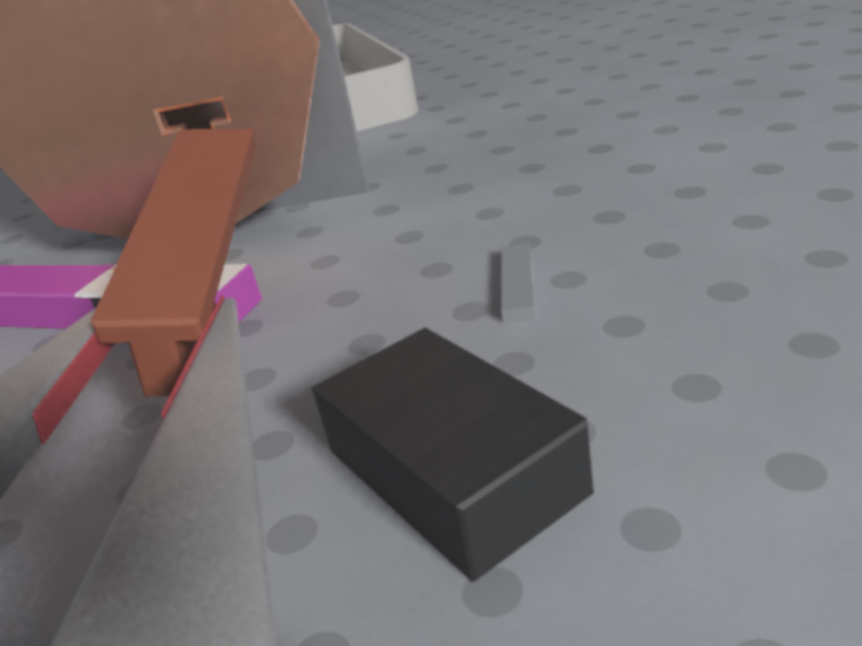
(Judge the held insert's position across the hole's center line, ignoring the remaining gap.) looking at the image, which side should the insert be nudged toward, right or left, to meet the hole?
left

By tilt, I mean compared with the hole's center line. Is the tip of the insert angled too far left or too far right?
Too far left

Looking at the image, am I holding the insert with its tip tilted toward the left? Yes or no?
Yes

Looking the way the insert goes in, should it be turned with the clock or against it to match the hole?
Against it

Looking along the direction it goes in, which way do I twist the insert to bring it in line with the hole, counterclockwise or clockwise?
Twist it 11° counterclockwise.

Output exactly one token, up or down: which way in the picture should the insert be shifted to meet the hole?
down

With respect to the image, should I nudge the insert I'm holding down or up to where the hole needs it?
down

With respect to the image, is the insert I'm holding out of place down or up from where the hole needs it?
up

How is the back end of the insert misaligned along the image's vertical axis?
Tilted down
